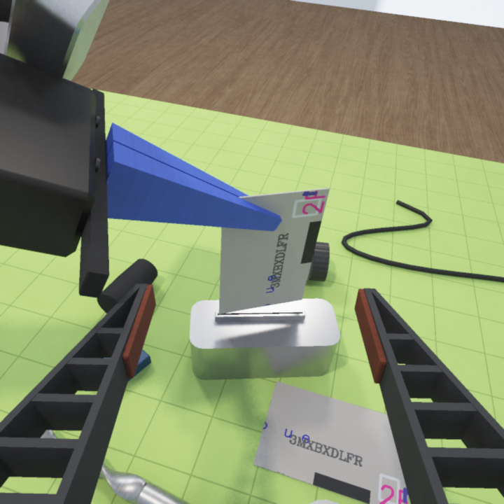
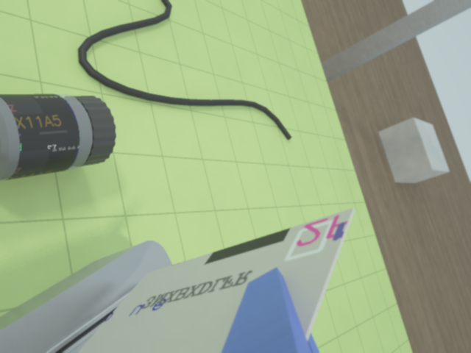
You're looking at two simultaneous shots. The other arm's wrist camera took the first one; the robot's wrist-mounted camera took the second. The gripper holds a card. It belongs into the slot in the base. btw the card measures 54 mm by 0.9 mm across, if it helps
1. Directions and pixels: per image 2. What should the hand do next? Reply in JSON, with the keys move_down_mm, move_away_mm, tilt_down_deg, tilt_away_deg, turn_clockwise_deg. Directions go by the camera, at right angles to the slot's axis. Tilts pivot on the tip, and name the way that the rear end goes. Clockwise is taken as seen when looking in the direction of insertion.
{"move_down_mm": 0.0, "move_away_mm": 0.0, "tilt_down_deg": 0, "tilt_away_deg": -1, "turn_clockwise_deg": 12}
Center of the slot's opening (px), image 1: (260, 313)
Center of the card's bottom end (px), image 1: (261, 306)
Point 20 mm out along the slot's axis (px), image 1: (262, 292)
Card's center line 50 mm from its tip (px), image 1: (269, 248)
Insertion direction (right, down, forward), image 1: [-0.06, 0.73, 0.68]
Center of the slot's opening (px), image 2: (90, 329)
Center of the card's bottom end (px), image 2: (101, 326)
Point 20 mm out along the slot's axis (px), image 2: (125, 321)
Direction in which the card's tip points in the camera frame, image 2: [-0.75, 0.32, 0.57]
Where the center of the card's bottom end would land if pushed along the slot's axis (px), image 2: (90, 329)
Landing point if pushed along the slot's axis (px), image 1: (260, 313)
